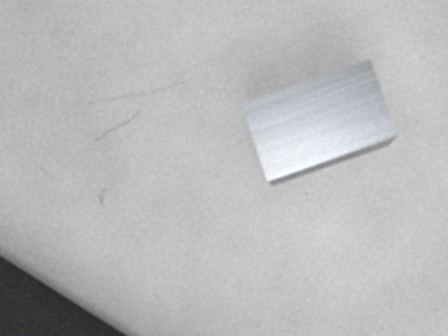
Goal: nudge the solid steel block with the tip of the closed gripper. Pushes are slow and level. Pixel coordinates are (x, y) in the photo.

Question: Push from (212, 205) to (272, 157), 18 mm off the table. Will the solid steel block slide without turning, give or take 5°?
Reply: Yes
